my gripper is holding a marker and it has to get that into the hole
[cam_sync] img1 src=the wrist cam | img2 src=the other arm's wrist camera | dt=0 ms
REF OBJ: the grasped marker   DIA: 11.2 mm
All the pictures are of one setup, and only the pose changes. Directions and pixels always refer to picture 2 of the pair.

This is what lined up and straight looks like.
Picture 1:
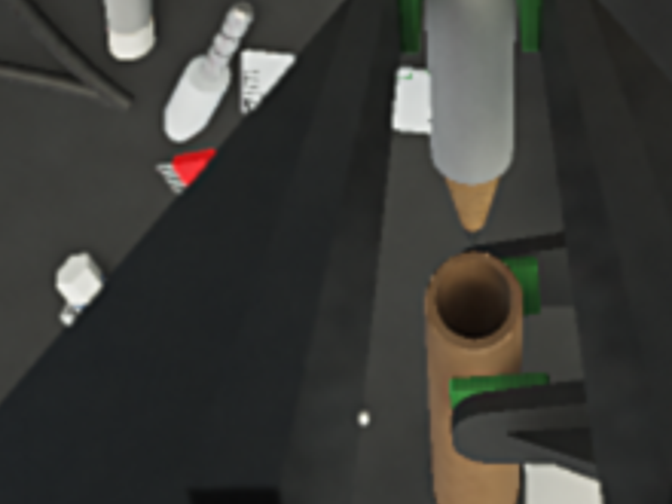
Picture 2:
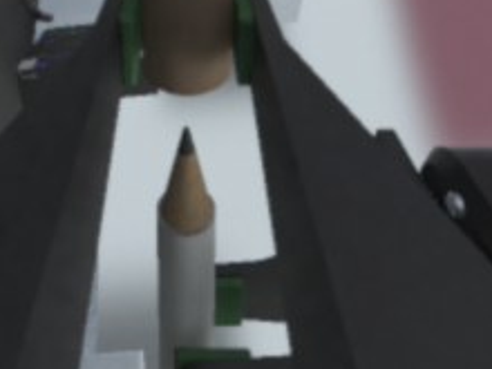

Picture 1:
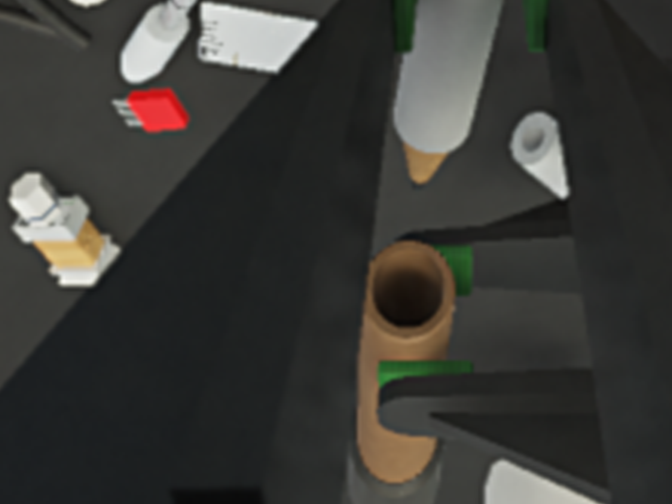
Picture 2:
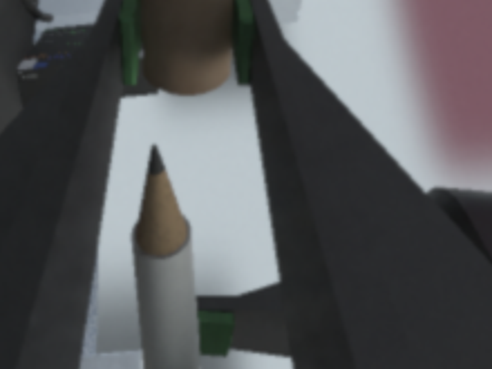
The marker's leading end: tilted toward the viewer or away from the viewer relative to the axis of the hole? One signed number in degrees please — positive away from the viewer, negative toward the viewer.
4.9
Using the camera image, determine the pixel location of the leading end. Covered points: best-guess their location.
(154, 146)

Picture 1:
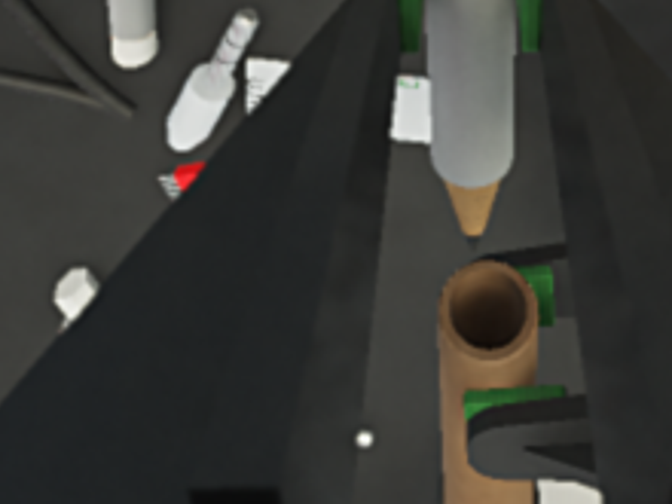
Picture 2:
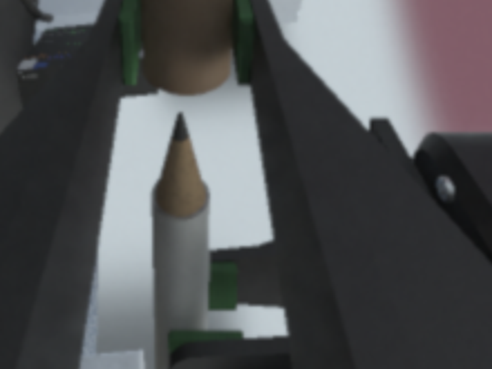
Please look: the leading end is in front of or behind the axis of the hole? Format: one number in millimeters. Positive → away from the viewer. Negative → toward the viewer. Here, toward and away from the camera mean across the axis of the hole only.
2.1
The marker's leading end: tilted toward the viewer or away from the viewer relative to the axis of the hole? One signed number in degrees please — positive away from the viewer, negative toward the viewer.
0.0
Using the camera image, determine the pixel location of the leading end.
(180, 114)

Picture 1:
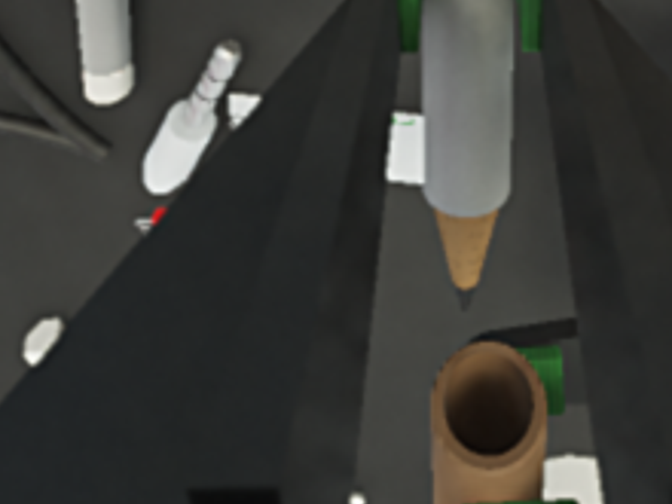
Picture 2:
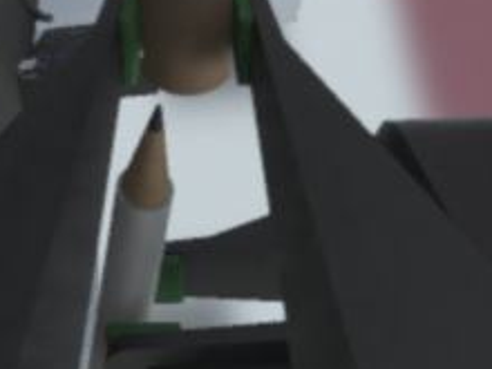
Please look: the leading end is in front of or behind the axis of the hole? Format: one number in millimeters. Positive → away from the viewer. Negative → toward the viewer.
3.1
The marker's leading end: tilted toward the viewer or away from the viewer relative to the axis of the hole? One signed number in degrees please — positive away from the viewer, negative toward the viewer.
1.1
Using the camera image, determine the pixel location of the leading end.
(159, 105)
